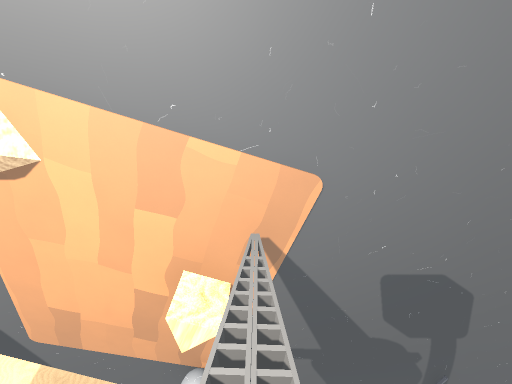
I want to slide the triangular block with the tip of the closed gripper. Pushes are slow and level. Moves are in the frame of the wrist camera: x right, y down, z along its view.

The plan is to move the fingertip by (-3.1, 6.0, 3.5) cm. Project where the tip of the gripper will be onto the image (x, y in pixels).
(219, 299)

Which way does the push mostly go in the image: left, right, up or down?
down

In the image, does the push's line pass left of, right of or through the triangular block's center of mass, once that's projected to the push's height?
Right of it

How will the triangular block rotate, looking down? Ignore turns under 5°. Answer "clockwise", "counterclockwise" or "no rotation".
clockwise

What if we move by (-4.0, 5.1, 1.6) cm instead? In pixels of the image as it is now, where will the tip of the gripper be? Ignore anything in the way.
(202, 299)

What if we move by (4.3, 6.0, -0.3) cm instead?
(319, 328)
